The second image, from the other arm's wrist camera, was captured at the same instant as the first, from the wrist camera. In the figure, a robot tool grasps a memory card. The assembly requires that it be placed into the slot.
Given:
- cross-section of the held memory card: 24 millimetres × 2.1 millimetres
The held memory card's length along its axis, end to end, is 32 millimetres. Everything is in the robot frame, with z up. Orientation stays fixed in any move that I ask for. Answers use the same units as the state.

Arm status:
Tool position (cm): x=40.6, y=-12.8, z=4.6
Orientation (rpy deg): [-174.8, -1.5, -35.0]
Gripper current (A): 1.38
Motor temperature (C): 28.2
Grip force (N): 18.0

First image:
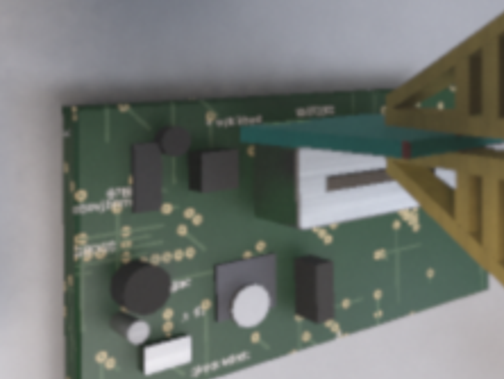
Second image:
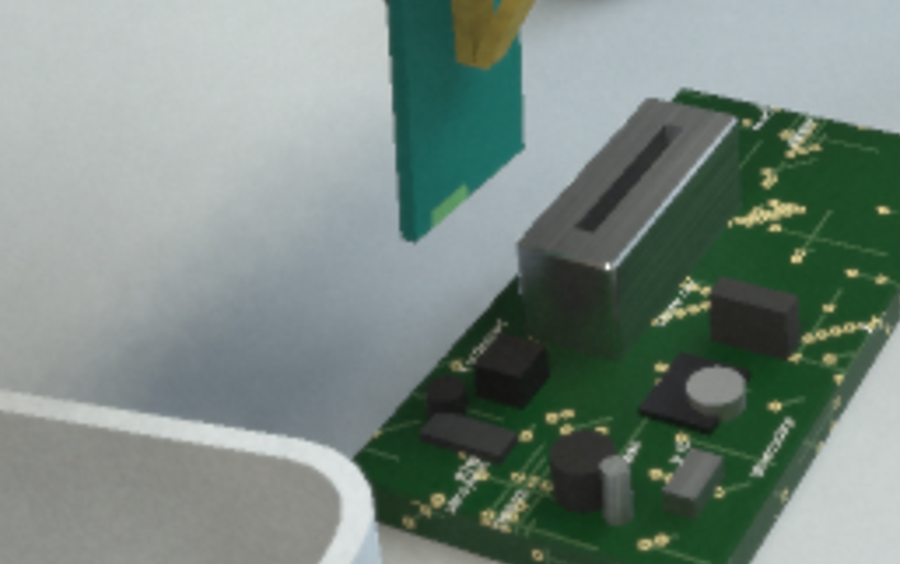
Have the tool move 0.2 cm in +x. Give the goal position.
x=40.8, y=-12.8, z=4.6

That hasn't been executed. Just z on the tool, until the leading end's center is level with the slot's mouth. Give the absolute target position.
x=40.6, y=-12.8, z=3.8
